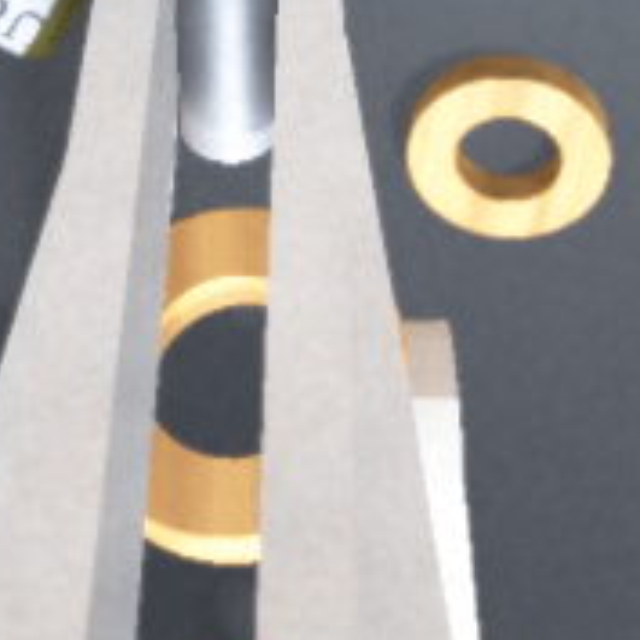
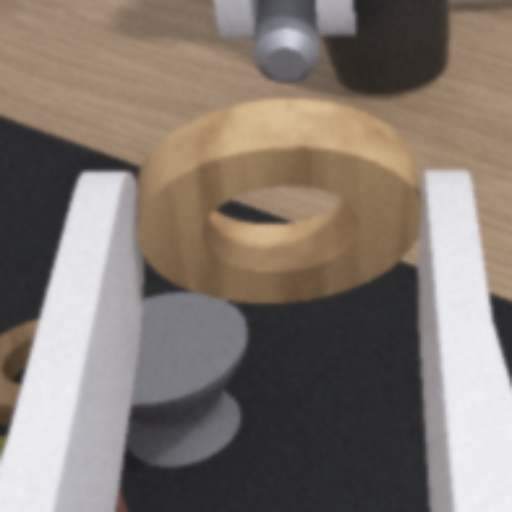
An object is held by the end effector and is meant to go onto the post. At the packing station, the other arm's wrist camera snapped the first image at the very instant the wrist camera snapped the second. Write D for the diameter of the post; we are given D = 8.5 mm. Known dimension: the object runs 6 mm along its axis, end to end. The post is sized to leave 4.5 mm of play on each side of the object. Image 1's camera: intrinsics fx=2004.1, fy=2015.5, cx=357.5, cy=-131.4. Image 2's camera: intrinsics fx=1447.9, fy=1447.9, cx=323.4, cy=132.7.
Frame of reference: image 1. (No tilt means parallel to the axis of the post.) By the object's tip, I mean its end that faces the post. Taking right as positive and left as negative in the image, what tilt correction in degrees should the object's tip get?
5.3°
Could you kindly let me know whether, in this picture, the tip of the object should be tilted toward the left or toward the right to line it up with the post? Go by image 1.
The tip should be tilted toward the right.
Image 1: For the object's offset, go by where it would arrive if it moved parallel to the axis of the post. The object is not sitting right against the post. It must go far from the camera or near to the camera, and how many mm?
Far from the camera, by 1.8 mm.
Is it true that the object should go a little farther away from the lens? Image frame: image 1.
Yes
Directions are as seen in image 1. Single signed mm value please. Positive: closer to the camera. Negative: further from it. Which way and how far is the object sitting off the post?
1.8
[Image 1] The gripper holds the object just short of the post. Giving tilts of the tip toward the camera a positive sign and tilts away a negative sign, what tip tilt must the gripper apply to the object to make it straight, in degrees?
-17.3°
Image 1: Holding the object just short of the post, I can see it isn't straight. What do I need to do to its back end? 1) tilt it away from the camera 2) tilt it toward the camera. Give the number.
2
